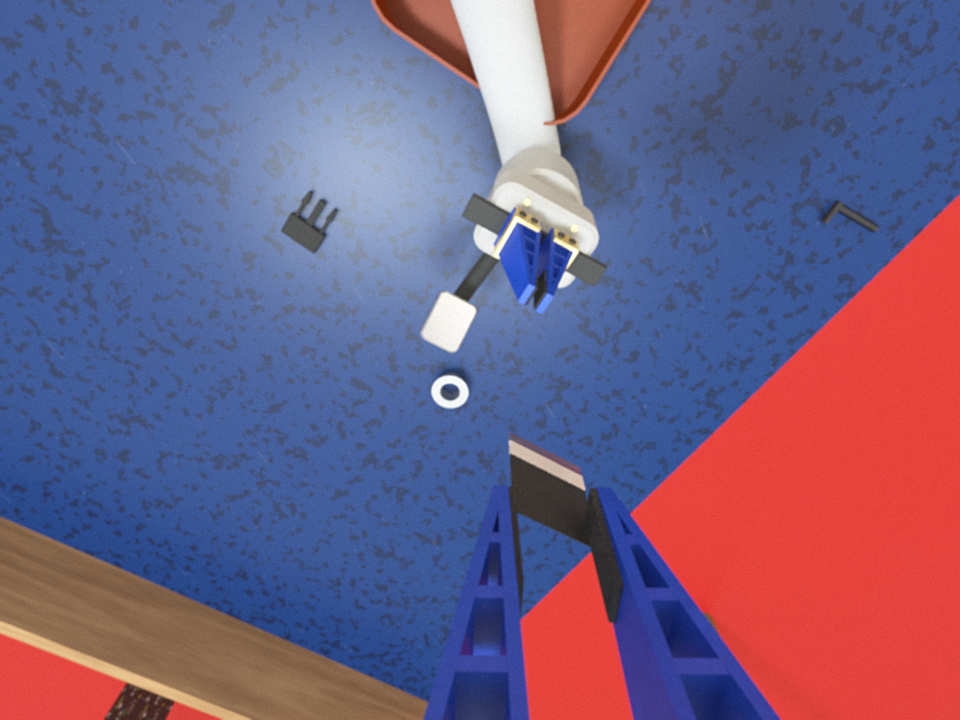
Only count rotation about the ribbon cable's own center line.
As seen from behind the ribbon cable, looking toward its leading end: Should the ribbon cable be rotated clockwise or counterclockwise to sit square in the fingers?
counterclockwise
